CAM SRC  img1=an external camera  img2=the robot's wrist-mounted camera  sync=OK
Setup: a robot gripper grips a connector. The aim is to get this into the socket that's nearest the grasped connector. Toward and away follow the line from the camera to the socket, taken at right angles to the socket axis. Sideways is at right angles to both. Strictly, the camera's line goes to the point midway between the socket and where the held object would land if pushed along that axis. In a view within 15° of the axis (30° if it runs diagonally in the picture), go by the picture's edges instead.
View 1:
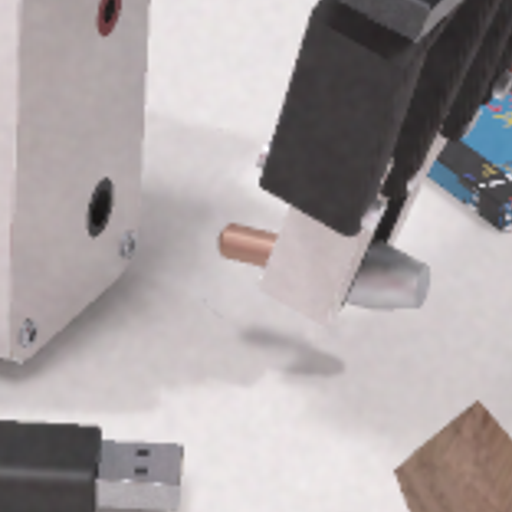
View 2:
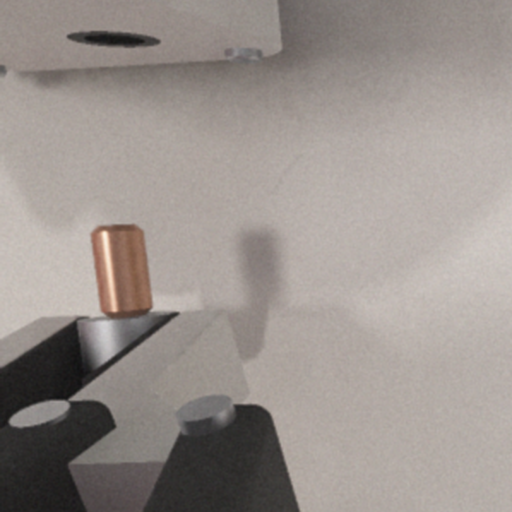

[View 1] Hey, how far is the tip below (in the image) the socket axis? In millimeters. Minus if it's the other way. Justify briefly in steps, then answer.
Tip at (222, 239), socket at (100, 207)
Gap along the axis ≈ 21.6 mm
Pushed straight in, it lands at (95, 208)
Its miss has a component of 2.2 px down in the image
Scale that way ≈ 6.52 px/mm
Offset = 2.2 / 6.52 = 0.3 mm
So: +0.3
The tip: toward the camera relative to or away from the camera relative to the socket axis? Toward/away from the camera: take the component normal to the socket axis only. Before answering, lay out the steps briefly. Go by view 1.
View 1: tip at (222, 239), socket at (100, 207)
View 2: tip at (116, 224), socket at (114, 39)
Let g be the gap along the axis, d the offset away from view 1's camera, and s the offset downward in view 1
s ≈ 0.3 mm
In view 1 it looks 19.2 mm out along the axis: 0.93 g + 0.38 d = 19.2
In view 2 it looks -2.0 mm across the axis (right is positive): 0.99 d + 0.12 s = -2.0
Solving: g = 21.5 mm, d = -2.1 mm
So: toward
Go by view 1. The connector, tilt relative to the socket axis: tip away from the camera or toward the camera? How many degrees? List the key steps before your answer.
Tip at (222, 239)
30 mm back along its center line: (405, 282)
If it were straight, that would be at (405, 282)
The difference has a component of 0.6 px away from the camera
At about 2.06 px/mm, that's 0.6 / 2.06 = 0.3 mm
Its tail end leans asin(0.3 / 30) = 1° that way, so its tip points toward the camera
So: 1 deg toward
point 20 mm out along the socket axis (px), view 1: (218, 235)
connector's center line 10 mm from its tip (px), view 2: (127, 307)
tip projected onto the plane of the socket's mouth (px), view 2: (94, 39)
